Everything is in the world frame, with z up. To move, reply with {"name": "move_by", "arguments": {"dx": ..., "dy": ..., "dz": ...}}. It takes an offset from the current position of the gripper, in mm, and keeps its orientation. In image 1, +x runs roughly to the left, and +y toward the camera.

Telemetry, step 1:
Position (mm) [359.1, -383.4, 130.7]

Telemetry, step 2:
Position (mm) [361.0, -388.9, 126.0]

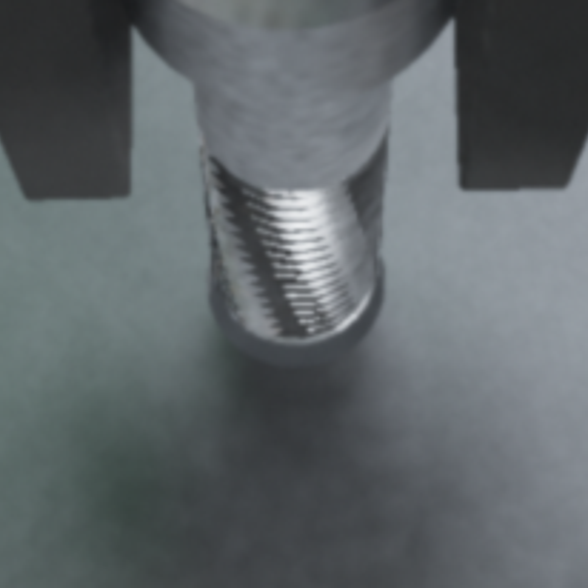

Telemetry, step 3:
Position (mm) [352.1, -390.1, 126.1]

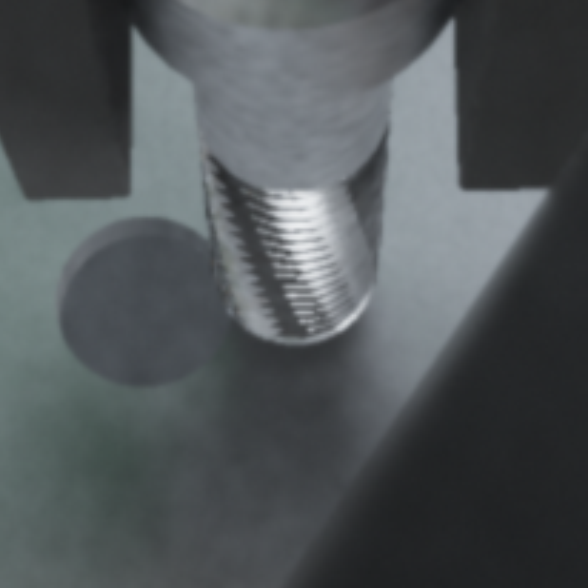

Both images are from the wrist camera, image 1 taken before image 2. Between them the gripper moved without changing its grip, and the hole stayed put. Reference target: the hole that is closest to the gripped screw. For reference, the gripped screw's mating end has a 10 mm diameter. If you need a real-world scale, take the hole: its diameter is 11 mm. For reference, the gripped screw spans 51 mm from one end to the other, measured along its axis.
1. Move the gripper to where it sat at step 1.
{"name": "move_by", "arguments": {"dx": 7.0, "dy": 6.7, "dz": 4.6}}
